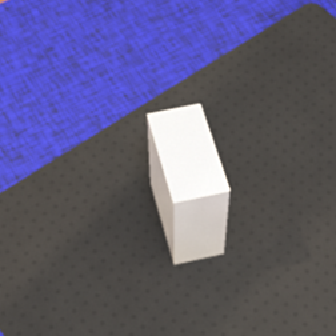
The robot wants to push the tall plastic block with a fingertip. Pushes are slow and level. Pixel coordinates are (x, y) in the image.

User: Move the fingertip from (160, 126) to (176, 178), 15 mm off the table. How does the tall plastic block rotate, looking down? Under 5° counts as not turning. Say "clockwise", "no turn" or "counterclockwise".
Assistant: no turn
